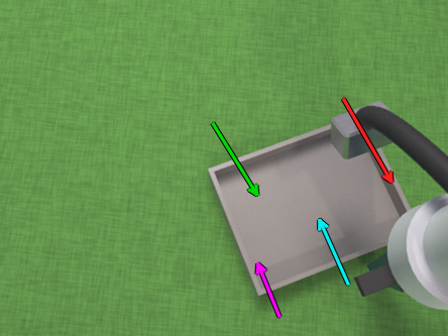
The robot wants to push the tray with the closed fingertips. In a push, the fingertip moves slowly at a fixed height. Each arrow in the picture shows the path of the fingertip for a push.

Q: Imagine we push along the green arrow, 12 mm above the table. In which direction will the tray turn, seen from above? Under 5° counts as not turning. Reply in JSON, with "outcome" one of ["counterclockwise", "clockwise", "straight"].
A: {"outcome": "counterclockwise"}
